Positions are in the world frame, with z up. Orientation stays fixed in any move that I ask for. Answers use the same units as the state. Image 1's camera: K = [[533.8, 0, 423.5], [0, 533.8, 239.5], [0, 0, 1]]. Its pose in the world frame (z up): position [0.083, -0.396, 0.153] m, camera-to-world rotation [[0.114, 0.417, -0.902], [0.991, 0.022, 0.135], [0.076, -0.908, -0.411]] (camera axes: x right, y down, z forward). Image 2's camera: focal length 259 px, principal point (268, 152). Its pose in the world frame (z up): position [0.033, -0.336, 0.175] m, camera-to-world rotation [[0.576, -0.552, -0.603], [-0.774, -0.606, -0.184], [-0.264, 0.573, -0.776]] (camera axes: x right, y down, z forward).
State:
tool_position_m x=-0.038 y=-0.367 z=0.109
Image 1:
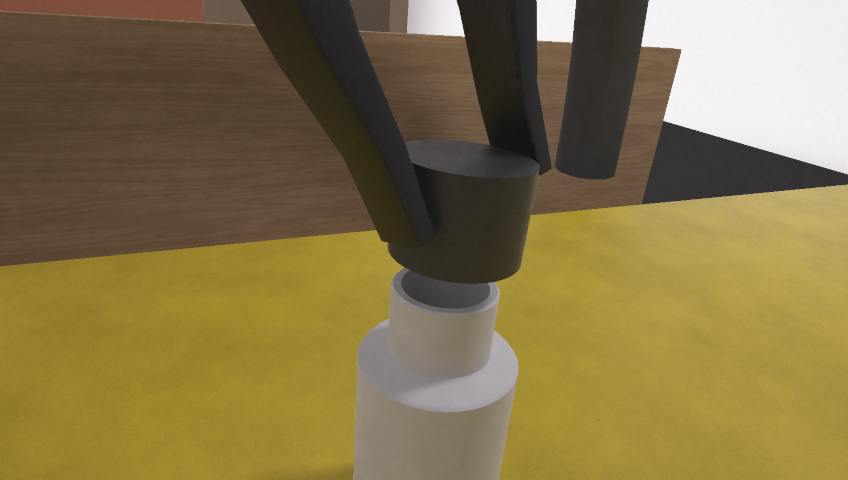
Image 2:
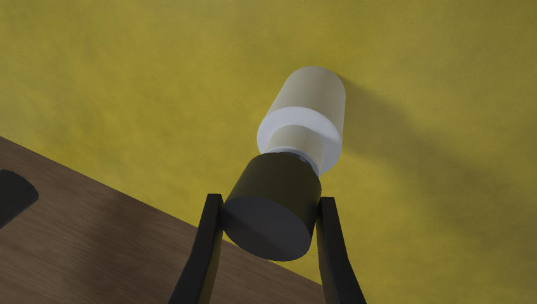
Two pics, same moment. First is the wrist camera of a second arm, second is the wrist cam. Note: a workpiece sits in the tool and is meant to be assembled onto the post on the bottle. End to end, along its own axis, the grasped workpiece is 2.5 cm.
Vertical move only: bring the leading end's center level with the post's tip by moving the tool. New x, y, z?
x=-0.038 y=-0.367 z=0.100
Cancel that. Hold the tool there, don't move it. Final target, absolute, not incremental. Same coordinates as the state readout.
x=-0.038 y=-0.367 z=0.109
